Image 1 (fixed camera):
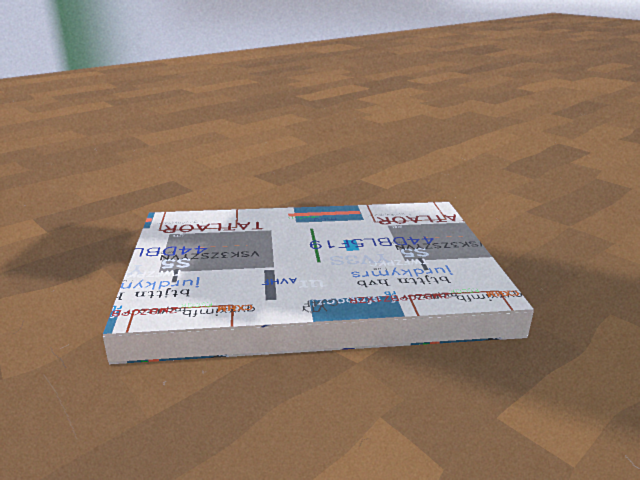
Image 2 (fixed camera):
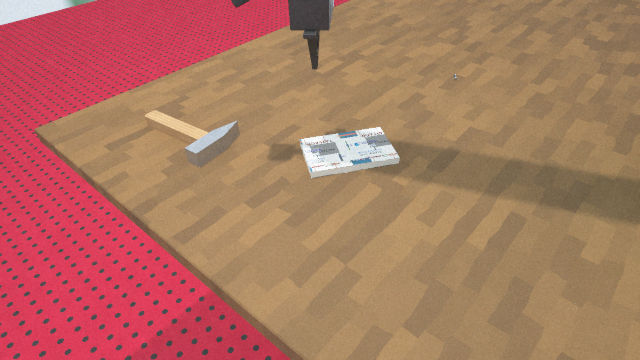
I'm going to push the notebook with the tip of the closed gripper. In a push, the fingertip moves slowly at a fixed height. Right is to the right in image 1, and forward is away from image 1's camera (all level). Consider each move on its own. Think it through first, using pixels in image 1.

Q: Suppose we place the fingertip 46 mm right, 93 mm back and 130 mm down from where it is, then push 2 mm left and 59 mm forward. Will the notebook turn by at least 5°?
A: Center of mass: (312, 266)
Path: (317, 381) to (313, 273)
The line of the push goes through the center of mass.
That leaves almost no lever to turn it.
Answer: No.

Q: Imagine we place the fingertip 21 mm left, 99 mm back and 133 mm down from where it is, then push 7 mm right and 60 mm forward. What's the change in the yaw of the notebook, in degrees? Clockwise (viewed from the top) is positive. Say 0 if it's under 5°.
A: Center of mass: (312, 266)
Path: (73, 401) to (154, 285)
Looking along the push, its line passes 57 mm left of the center of mass.
Pushing on the left turns it clockwise.
Answer: 22

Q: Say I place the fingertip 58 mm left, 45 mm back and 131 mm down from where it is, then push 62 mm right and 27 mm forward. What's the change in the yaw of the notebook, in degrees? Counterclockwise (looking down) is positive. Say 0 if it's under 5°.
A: Center of mass: (312, 266)
Path: (27, 288) to (213, 253)
Looking along the push, its line passes 24 mm left of the center of mass.
Pushing on the left turns it clockwise.
Answer: -11

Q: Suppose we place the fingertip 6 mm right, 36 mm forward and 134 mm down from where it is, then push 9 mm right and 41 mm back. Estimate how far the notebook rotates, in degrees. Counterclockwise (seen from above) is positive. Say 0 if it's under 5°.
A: Center of mass: (312, 266)
Path: (236, 205) to (245, 243)
Looking along the push, its line passes 23 mm right of the center of mass.
Pushing on the right turns it counterclockwise.
Answer: 12

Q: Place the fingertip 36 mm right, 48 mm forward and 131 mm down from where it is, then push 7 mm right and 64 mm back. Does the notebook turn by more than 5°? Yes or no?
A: Center of mass: (312, 266)
Path: (298, 192) to (310, 252)
The line of the push goes through the center of mass.
That leaves almost no lever to turn it.
Answer: No
